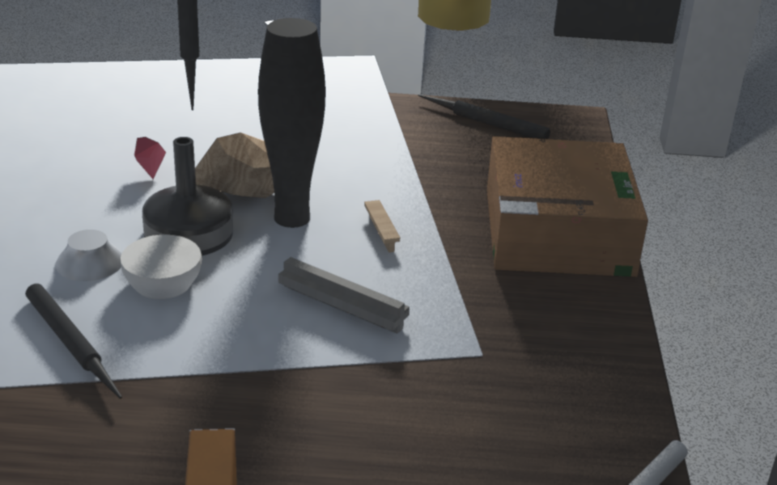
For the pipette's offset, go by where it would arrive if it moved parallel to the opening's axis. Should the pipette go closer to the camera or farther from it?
Farther
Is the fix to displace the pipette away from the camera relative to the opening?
Yes
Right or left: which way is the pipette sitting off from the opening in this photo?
right
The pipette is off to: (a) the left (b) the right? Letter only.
b
